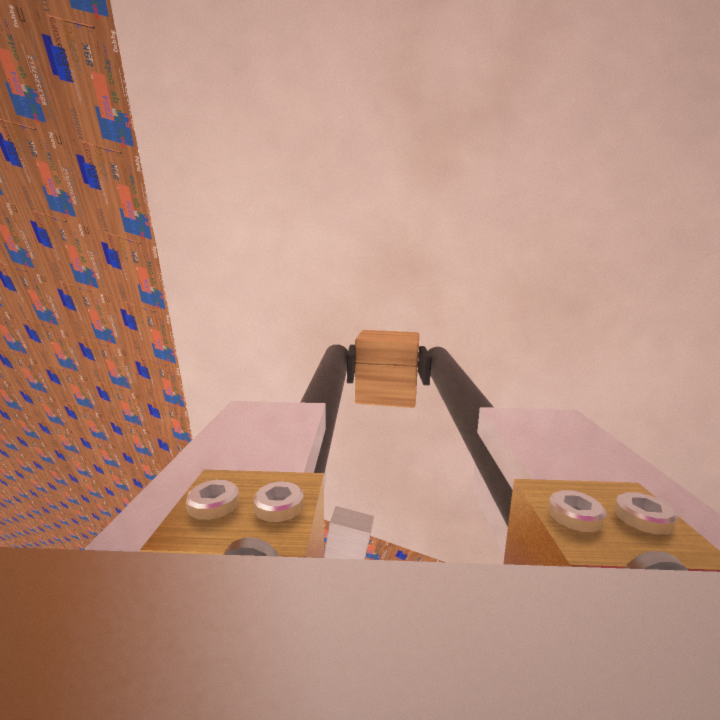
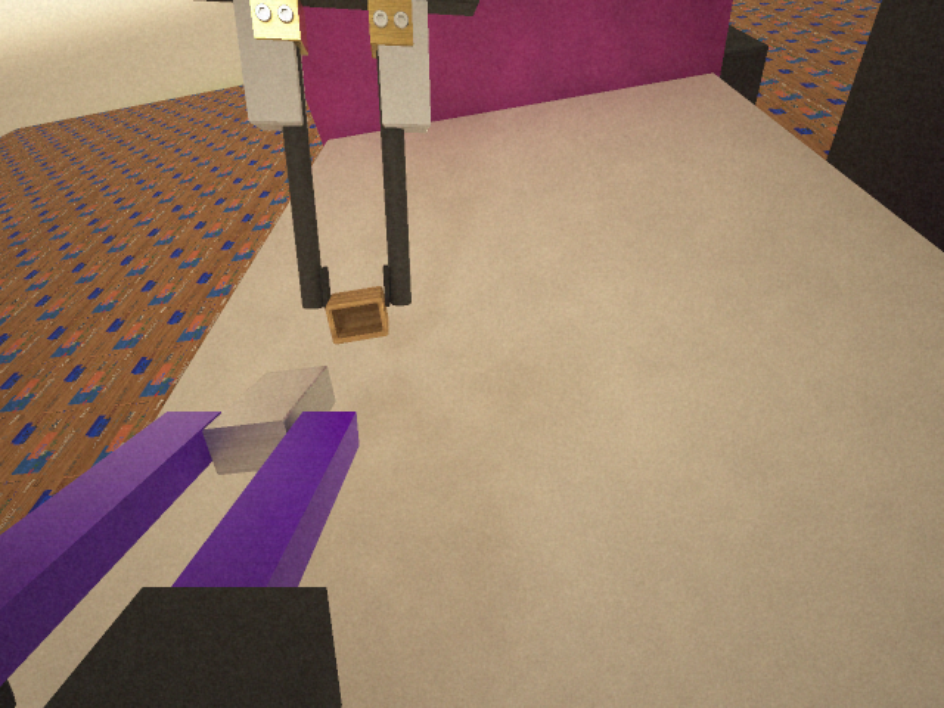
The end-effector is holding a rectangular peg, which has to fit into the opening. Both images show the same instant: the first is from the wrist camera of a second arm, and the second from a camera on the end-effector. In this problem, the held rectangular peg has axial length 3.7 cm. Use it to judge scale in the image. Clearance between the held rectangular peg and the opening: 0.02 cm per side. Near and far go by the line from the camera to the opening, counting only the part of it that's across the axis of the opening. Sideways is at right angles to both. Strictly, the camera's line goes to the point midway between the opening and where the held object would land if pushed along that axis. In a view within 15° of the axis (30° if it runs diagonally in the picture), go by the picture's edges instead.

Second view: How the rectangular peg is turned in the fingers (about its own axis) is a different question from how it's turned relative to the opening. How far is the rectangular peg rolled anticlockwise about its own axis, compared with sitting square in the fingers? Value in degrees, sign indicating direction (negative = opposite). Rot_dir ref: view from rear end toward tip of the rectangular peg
7

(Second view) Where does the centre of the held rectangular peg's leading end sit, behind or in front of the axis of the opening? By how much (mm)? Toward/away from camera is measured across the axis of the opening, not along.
8.4 mm behind

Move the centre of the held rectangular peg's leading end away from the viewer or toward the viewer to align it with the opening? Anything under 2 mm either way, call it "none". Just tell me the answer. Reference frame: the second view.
Toward

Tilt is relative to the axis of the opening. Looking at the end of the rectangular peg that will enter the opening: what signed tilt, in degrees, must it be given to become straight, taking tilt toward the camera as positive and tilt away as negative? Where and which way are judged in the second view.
-4°

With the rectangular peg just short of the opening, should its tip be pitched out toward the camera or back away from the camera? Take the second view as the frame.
Back away from the camera
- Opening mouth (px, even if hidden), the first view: [386, 398]
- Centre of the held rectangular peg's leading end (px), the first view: [352, 519]
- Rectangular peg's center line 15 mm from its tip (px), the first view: [347, 544]
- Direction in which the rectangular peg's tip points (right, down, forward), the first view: [0.18, -0.94, -0.29]
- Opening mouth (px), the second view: [357, 321]
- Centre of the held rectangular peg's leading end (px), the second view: [300, 387]
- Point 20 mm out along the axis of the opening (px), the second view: [354, 334]
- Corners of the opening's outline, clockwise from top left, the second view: [330, 310], [377, 303], [383, 331], [337, 339]
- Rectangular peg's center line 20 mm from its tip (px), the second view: [276, 416]
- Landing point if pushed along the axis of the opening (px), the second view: [324, 330]
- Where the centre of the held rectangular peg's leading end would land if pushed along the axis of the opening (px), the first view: [353, 394]

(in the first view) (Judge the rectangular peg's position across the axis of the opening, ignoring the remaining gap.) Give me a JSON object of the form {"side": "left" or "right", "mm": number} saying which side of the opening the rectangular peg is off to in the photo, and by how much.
{"side": "left", "mm": 14.3}

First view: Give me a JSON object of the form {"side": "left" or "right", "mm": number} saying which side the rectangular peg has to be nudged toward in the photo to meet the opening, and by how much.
{"side": "right", "mm": 14.3}
